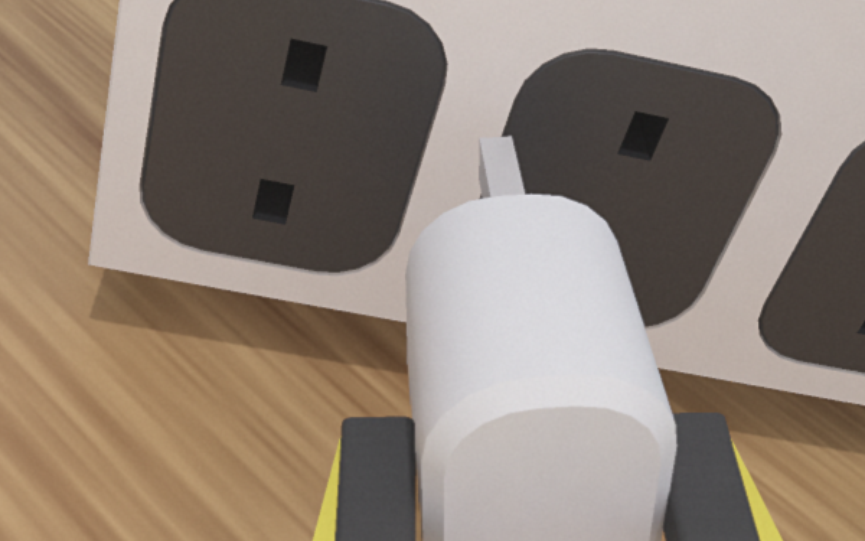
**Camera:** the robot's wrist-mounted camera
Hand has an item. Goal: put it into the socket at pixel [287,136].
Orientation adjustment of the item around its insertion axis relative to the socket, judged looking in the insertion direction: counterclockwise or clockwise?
clockwise

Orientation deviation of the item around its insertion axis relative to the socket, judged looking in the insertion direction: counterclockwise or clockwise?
counterclockwise

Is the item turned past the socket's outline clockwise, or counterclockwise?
counterclockwise

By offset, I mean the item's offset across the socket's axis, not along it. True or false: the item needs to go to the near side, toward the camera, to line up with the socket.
True

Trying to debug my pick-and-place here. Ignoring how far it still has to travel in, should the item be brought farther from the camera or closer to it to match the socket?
Closer

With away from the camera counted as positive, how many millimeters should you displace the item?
-9.6 mm

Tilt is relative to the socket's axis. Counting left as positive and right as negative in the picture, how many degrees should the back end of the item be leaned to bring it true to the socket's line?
3°

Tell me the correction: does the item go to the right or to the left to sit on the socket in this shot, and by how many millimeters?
To the left, 27.0 millimeters
